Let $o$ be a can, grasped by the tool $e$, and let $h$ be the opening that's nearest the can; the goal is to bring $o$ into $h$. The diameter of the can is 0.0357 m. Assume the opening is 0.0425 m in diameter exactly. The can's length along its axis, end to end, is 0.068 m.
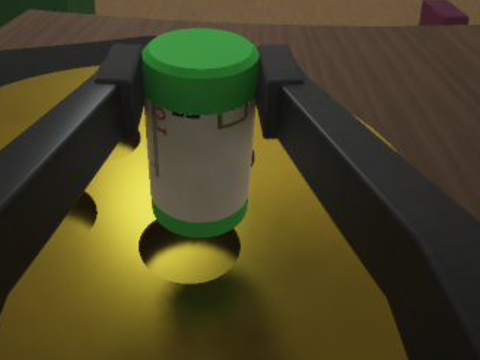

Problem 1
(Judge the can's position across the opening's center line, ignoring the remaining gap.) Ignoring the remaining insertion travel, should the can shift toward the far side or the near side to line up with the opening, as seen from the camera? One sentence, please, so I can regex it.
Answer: It should shift toward the far side.

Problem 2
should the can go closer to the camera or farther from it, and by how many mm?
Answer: farther from the camera, 2.2 mm

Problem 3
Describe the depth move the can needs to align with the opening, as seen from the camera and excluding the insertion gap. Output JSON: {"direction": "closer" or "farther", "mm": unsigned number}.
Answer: {"direction": "farther", "mm": 2.2}

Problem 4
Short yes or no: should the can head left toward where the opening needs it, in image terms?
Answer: Yes
